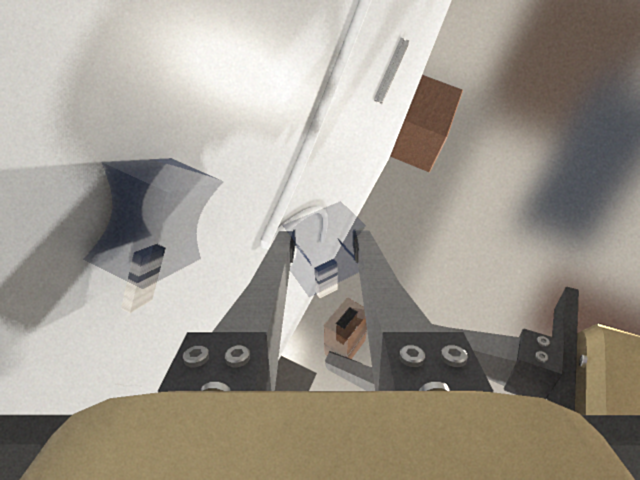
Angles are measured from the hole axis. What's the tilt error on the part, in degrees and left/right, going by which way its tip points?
2° right

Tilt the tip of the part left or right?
Left

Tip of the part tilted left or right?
Right

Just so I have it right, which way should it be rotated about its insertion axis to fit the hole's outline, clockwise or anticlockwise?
Anticlockwise

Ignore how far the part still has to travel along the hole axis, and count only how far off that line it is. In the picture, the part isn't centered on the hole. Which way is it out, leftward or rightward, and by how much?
Leftward, 10 mm

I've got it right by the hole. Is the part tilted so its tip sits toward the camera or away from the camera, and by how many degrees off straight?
Tip toward the camera, 2°

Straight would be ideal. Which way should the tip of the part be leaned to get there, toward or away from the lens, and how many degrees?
Away from the lens, 2°

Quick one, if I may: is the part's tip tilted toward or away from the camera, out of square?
Toward

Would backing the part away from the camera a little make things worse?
Yes

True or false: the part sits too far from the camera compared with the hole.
True

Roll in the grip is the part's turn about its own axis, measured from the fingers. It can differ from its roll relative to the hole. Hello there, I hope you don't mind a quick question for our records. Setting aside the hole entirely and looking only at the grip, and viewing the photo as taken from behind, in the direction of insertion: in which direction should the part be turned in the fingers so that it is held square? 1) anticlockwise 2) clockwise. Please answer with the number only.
2

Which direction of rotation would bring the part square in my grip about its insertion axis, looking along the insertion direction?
Clockwise
